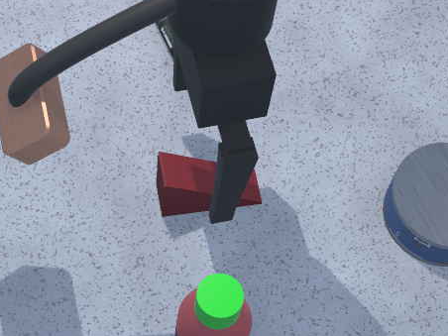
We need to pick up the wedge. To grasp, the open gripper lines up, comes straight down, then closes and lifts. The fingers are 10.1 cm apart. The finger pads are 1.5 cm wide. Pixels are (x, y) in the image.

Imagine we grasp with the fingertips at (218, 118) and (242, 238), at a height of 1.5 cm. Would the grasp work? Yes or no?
Yes
